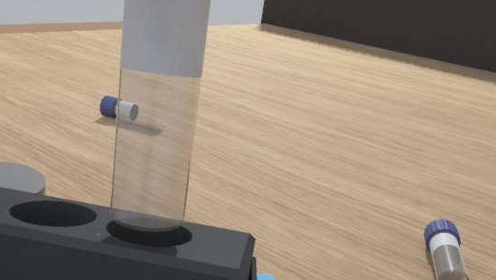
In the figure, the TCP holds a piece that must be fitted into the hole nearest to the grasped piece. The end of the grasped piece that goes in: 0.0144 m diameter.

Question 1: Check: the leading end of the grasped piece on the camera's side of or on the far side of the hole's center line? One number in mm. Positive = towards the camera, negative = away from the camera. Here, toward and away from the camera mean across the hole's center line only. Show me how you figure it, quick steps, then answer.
Leading end at (147, 220), hole at (149, 231)
Gap along the axis ≈ 3.8 mm
Pushed straight in, it lands at (145, 238)
Its miss has a component of 7.8 px towards the camera
Scale that way ≈ 1.63 px/mm
Offset = 7.8 / 1.63 = 4.8 mm
=> 4.8
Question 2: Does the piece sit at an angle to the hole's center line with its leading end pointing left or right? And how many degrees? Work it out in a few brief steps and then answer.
Leading end at (147, 220)
30 mm back along its center line: (162, 59)
If it were straight, that would be at (165, 59)
The difference has a component of 2.8 px left
At about 5.71 px/mm, that's 2.8 / 5.71 = 0.5 mm
Its rear end leans asin(0.5 / 30) = 1° that way, so its leading end points right
=> right, 1°
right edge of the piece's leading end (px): (180, 223)
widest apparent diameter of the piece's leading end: 67 px
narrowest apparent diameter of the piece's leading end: 21 px
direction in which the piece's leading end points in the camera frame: [-0.12, 0.94, 0.32]
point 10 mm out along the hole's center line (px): (155, 183)
